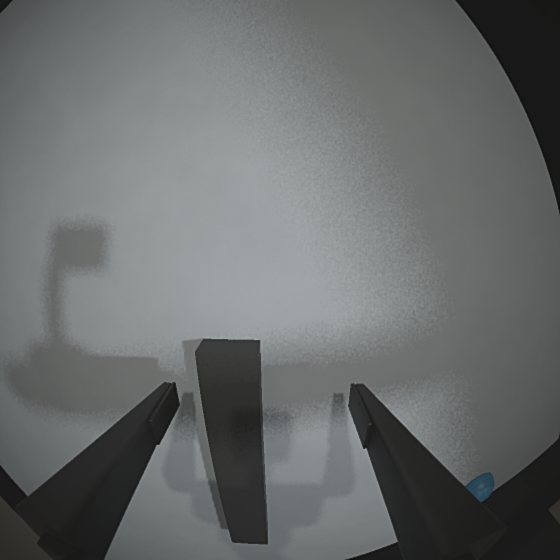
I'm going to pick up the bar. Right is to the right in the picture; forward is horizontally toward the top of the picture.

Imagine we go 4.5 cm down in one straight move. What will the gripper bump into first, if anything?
The table
